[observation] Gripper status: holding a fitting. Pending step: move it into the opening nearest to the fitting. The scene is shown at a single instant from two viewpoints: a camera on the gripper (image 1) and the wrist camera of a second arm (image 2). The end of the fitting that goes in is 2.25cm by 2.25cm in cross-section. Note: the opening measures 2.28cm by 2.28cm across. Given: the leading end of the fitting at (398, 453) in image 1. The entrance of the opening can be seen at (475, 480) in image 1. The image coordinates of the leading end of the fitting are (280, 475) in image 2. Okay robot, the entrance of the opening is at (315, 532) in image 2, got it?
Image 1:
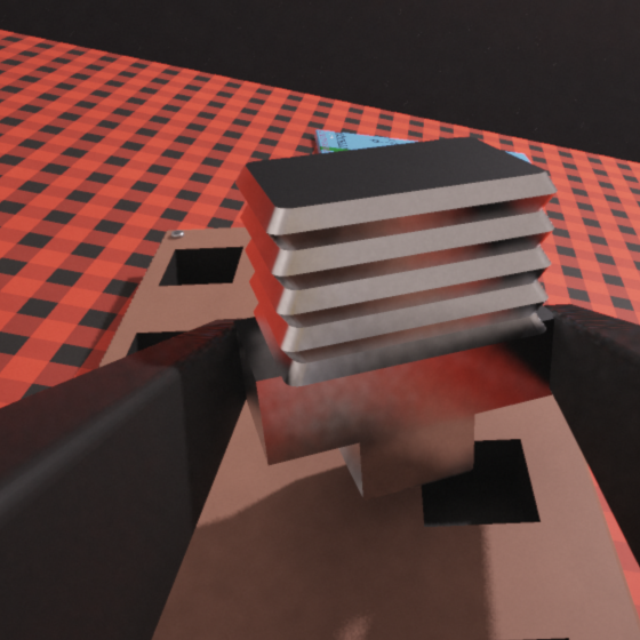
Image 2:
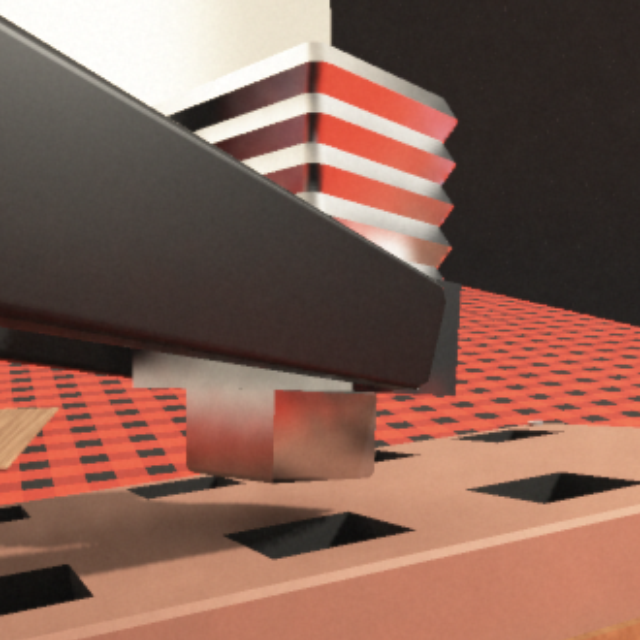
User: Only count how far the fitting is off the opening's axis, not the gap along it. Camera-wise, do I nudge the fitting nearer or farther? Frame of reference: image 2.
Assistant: nearer

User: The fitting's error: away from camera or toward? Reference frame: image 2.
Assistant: Away from the camera.

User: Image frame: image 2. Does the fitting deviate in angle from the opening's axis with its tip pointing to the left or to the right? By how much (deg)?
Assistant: Left, 7.6°

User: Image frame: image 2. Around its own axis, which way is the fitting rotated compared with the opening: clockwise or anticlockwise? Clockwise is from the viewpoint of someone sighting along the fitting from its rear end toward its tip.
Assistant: Anticlockwise

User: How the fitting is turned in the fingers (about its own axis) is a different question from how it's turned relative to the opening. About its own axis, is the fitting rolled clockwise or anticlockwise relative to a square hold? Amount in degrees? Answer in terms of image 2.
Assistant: Anticlockwise, 19.3°

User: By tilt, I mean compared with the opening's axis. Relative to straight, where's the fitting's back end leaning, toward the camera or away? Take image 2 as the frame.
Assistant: It's leaning away from the camera.

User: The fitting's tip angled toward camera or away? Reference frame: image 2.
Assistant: toward

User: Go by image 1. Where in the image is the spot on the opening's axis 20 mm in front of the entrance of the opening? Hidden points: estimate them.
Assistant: (479, 408)

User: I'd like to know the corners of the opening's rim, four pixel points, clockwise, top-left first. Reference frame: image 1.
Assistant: (417, 442), (520, 438), (540, 522), (424, 527)

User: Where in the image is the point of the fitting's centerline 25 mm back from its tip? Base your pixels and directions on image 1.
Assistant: (395, 346)

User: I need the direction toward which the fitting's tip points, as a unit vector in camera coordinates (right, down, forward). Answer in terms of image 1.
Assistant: [0.03, 0.88, 0.47]

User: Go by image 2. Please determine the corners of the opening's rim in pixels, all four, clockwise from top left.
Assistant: (221, 535), (348, 511), (417, 530), (273, 559)

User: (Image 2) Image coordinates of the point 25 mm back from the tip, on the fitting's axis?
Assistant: (283, 324)

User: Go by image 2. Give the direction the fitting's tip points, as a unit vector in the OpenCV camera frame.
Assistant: [-0.03, 0.99, 0.14]

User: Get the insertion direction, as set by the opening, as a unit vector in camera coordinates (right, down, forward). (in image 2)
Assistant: [0.10, 0.98, 0.20]

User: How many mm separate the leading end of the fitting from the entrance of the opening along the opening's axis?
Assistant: 7.4 mm

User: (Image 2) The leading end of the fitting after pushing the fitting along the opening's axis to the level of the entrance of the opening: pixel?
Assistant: (285, 518)

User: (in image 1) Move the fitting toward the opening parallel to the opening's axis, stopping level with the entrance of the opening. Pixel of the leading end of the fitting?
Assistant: (399, 478)
